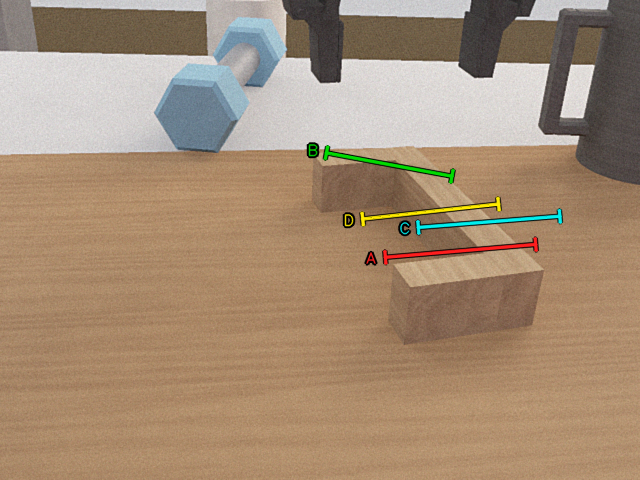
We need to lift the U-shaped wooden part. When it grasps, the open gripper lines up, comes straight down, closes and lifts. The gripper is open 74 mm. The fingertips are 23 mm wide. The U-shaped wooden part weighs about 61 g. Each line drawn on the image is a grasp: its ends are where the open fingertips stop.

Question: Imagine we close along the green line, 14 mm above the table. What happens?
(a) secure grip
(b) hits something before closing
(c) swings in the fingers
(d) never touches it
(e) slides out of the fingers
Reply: e
